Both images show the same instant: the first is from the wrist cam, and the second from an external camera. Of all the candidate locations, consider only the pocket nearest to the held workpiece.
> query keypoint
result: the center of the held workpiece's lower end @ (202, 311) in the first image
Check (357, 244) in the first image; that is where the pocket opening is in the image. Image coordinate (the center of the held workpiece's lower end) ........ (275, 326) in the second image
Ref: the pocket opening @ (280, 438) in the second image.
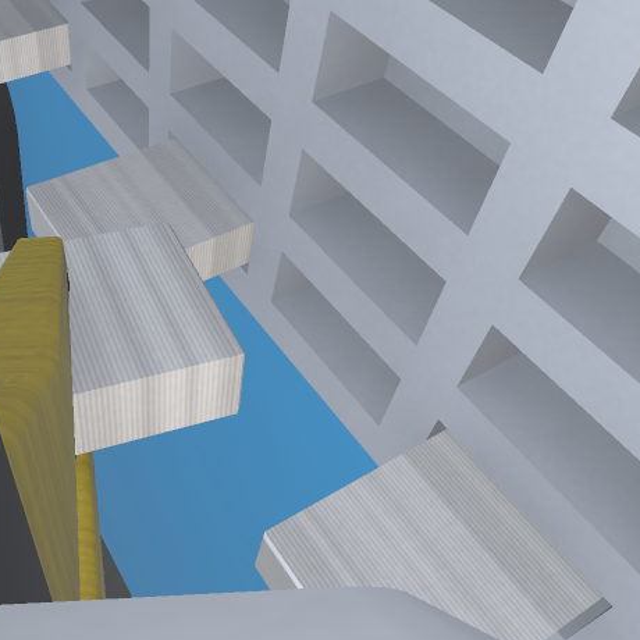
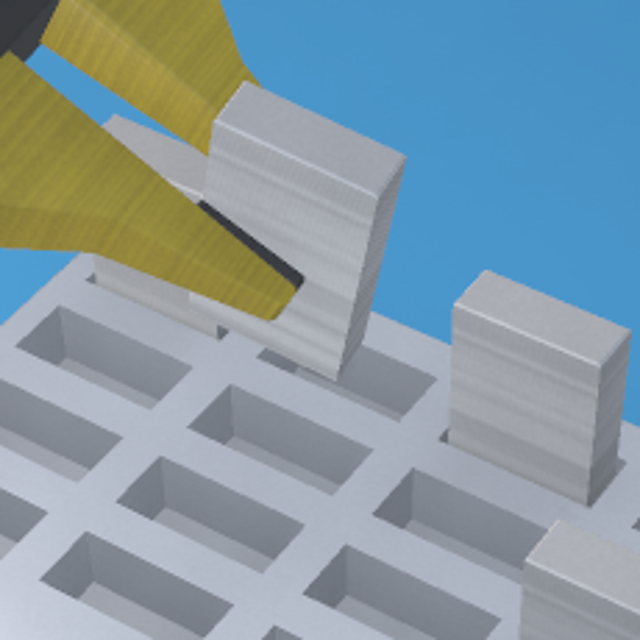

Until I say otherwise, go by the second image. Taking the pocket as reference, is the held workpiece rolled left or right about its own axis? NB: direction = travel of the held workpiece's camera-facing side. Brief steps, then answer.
Across its leading end, its midline runs from (201, 291) to (349, 362)
Matched to the pocket, that would run from (207, 284) to (344, 369)
So it's rolled about 8° right
Answer: Right
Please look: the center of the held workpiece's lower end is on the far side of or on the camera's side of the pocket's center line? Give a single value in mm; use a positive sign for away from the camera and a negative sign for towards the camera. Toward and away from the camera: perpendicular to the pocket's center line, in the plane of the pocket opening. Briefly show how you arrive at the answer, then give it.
The second image: leading end at (275, 326), pocket at (280, 438)
The first image: leading end at (202, 311), pocket at (357, 244)
Let g be the gap along the axis, d the offset away from the second image's camera, and s the offset to the right in the second image
s ≈ 0.0 mm
In the second image it looks 15.5 mm out along the axis: 0.71 g + 0.71 d = 15.5
In the first image it looks 0.0 mm across the axis (down is positive): 0.95 d - 0.32 s = 0.0
Solving: g = 21.8 mm, d = 0.0 mm
Answer: 0.0
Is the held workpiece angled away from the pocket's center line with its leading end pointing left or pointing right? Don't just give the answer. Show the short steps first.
Leading end at (275, 326)
30 mm back along its center line: (303, 176)
If it were straight, that would be at (267, 153)
The difference has a component of 34.7 px right
At about 7.79 px/mm, that's 34.7 / 7.79 = 4.5 mm
Its back end leans asin(4.5 / 30) = 9° that way, so its leading end points left
Answer: Left
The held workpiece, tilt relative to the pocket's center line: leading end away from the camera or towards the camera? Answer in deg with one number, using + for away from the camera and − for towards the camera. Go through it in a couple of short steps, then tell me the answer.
Leading end at (275, 326)
30 mm back along its center line: (303, 176)
If it were straight, that would be at (267, 153)
The difference has a component of 20.6 px towards the camera
At about 4.98 px/mm, that's 20.6 / 4.98 = 4.1 mm
Its back end leans asin(4.1 / 30) = 8° that way, so its leading end points away from the camera
Answer: 8
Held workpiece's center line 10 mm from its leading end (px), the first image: (115, 330)
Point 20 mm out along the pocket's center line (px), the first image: (217, 304)
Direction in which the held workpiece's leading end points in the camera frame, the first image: [0.95, -0.21, 0.24]
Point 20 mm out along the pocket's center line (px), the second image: (275, 336)
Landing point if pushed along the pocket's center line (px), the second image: (280, 438)
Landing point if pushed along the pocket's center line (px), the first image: (357, 244)
